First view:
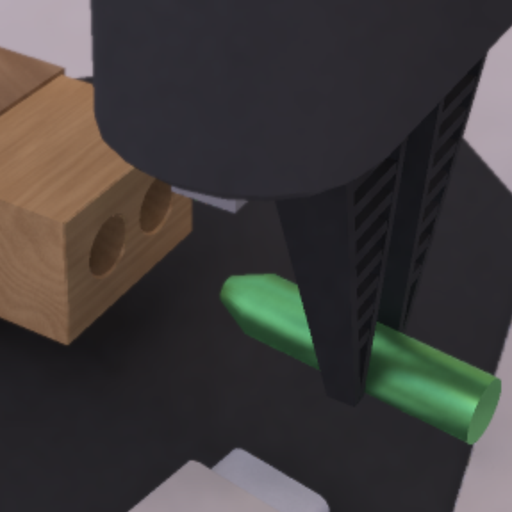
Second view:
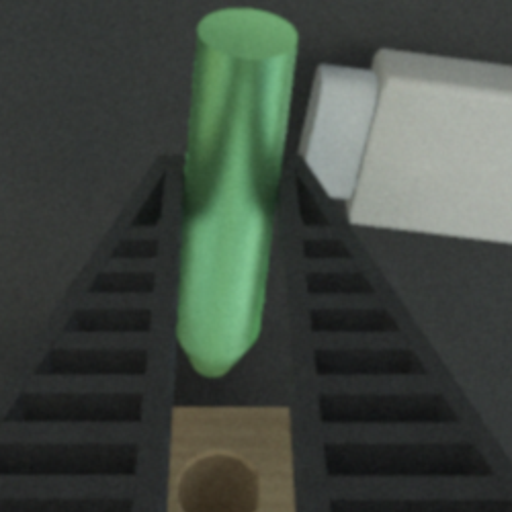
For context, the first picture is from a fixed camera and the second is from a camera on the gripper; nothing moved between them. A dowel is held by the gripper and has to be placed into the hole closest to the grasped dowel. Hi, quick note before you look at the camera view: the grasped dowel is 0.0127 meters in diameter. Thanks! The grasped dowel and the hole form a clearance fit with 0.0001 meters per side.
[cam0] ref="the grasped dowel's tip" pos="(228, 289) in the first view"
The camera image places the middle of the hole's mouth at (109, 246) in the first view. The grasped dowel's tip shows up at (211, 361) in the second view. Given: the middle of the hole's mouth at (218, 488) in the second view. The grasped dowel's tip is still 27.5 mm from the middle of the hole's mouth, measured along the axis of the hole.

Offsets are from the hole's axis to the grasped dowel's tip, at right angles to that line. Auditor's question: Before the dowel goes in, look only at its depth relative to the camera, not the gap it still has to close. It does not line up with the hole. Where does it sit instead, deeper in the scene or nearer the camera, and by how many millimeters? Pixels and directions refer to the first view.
Deeper in the scene, 0.8 mm

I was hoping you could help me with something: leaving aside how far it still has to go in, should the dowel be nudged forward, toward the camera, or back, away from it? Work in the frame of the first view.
forward

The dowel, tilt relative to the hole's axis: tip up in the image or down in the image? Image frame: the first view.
up

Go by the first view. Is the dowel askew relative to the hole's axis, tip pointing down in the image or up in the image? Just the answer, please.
up
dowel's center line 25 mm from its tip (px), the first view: (337, 340)
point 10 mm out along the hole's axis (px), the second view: (218, 444)
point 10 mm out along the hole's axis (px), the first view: (151, 262)
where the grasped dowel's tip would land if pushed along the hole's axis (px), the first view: (112, 244)
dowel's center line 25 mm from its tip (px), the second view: (226, 226)
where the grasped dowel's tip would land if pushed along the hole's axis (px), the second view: (213, 487)

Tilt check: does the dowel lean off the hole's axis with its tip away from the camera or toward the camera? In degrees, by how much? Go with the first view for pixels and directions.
3 deg away

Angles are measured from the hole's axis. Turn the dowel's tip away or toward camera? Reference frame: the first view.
toward

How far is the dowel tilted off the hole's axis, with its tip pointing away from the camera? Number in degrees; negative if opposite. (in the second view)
-1

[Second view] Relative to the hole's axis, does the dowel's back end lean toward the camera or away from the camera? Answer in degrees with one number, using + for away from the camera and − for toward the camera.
+1
